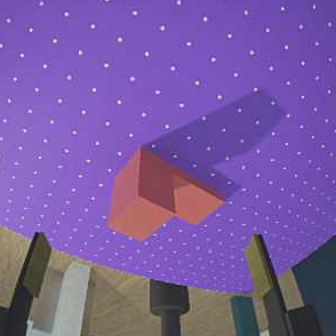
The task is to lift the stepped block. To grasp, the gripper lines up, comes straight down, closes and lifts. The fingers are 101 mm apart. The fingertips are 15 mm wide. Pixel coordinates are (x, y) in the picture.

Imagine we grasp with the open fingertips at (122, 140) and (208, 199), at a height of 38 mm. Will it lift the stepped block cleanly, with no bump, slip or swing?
No
